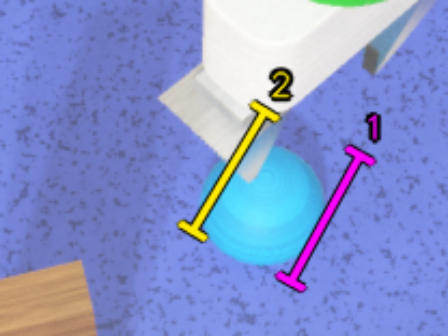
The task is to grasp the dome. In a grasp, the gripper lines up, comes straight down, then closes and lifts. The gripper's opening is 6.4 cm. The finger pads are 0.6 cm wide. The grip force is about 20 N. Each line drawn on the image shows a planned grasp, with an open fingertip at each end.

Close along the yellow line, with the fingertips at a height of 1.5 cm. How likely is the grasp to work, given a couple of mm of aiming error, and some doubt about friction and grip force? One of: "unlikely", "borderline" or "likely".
unlikely
